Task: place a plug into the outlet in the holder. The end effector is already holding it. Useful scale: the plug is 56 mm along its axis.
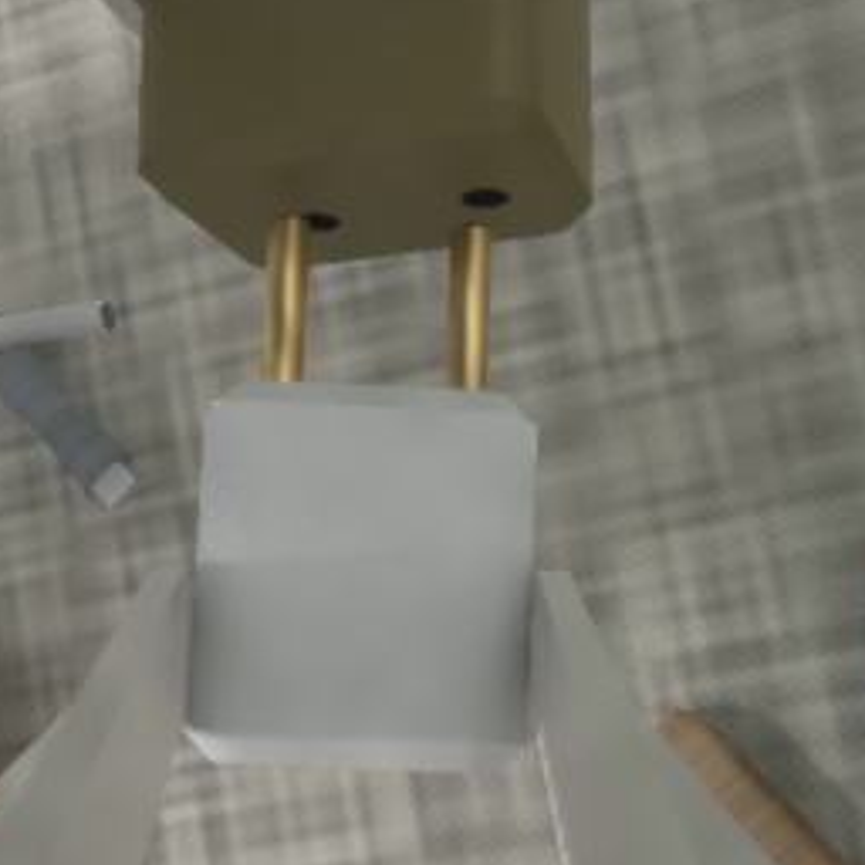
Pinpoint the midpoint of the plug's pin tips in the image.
(381, 225)

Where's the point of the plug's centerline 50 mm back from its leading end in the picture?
(358, 703)

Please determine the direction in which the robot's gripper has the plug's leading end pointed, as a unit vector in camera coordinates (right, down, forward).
[0.04, -0.99, 0.15]

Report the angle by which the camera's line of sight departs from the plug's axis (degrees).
68.9°

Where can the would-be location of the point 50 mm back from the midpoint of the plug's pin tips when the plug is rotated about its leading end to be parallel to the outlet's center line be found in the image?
(379, 703)

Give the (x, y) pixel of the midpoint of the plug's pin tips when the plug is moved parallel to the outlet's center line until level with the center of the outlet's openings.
(381, 205)

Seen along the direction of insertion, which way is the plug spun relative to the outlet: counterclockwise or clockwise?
It's spun clockwise.

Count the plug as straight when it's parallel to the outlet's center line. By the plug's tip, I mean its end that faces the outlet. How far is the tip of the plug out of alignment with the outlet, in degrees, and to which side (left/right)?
2.4 degrees, right

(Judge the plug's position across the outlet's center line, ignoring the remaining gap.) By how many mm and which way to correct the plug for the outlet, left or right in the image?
1.9 mm right

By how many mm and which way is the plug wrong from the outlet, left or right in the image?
1.9 mm left

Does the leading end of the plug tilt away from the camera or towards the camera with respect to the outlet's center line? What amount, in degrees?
Towards, 1.0°

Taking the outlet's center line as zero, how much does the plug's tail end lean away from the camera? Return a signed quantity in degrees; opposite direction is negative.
+1.0
